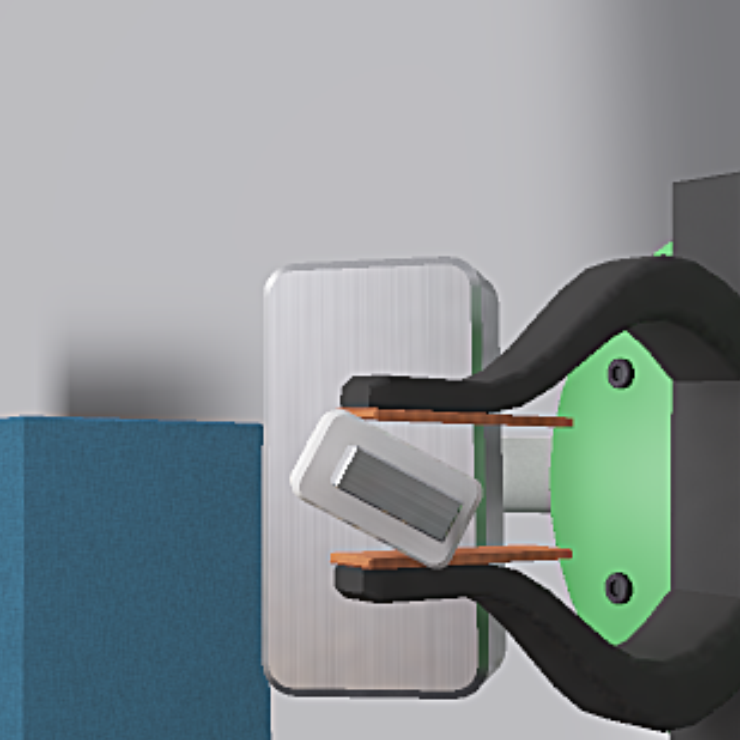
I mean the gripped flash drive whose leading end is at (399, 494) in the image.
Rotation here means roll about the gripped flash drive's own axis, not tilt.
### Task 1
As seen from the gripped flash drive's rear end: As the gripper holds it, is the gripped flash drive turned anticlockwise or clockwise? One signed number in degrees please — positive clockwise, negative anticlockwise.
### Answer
-26
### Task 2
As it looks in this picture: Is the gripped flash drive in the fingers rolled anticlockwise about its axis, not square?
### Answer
no
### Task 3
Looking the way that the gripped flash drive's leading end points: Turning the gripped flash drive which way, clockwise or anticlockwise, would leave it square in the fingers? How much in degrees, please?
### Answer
26° clockwise
